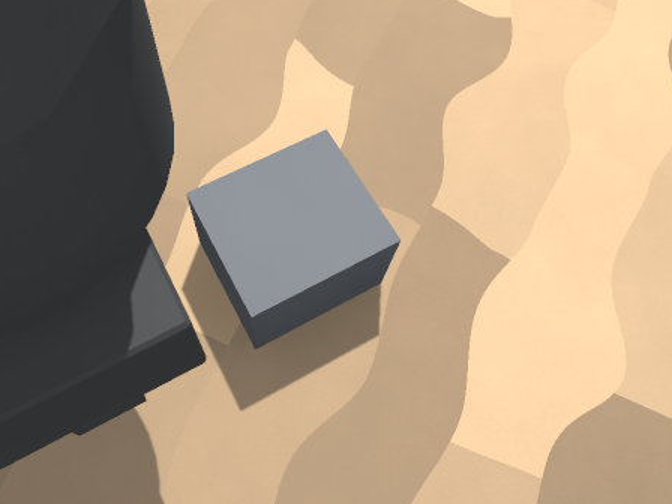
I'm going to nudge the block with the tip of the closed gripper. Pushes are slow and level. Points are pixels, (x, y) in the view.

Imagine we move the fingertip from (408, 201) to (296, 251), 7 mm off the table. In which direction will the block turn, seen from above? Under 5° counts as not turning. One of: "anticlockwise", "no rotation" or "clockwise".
no rotation
